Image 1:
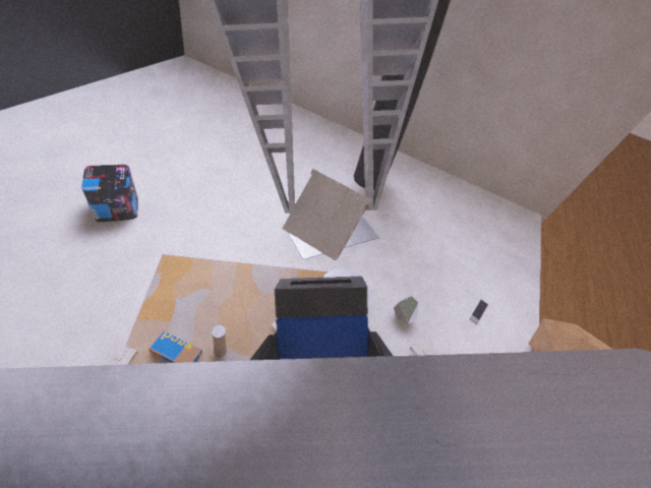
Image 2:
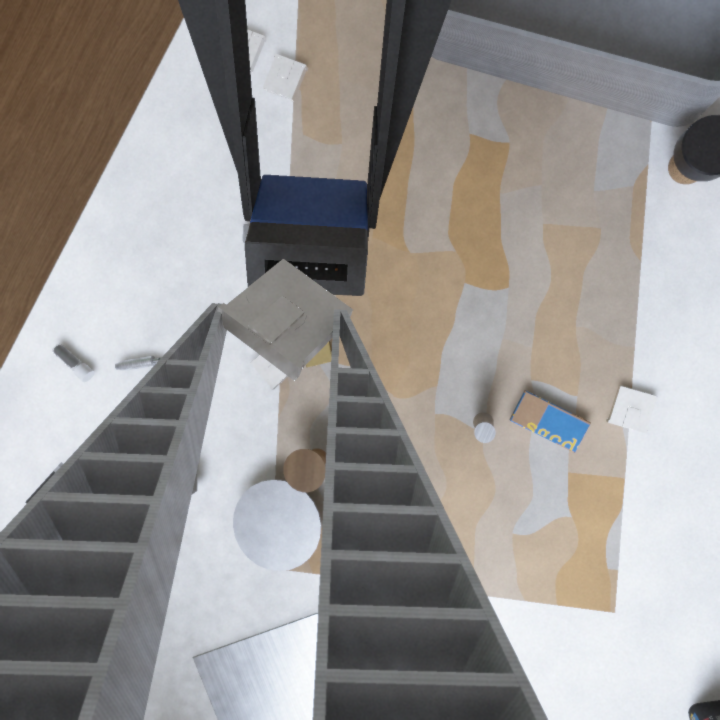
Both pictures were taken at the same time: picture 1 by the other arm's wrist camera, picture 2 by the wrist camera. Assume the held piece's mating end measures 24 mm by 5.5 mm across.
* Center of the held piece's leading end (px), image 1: (309, 244)
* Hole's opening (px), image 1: (320, 282)
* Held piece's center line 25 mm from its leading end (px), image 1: (341, 187)
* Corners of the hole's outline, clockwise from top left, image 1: (291, 281), (350, 279), (351, 282), (289, 285)
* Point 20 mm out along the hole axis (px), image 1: (319, 233)
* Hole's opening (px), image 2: (306, 270)
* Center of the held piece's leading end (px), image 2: (316, 290)
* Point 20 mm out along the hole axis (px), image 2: (301, 312)
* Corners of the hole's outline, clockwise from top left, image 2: (264, 259), (347, 264), (346, 281), (265, 276)
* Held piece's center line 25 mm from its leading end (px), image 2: (258, 342)
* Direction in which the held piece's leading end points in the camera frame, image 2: [0.53, -0.59, 0.61]
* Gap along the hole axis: 16.2 mm
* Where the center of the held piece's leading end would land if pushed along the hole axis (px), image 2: (319, 256)
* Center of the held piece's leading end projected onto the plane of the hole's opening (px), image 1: (310, 285)
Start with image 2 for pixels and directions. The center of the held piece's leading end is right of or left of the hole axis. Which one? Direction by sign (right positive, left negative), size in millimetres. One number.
3.4
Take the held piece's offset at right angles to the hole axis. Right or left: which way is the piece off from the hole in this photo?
It's off to the right.
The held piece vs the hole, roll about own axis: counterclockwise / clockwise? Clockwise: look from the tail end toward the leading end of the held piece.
Clockwise
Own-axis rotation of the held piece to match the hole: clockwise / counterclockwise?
Counterclockwise
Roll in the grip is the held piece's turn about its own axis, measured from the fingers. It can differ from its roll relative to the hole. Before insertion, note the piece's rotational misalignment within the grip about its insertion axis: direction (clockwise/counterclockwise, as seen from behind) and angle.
Clockwise, 15°
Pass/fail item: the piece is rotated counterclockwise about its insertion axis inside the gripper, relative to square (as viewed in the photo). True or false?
False
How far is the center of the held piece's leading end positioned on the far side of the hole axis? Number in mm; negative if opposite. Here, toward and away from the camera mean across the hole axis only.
-5.5
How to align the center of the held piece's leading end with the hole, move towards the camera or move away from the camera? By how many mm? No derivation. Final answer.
Away, 5.5 mm
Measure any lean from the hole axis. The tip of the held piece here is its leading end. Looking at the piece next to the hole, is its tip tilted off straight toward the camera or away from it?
Its tip is tilted off toward the camera.
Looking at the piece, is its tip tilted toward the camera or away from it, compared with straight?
toward
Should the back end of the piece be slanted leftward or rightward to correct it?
It should be slanted rightward.
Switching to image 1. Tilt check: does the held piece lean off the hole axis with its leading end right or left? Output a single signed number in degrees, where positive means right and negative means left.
-32
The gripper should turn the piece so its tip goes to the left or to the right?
So the tip goes to the right.
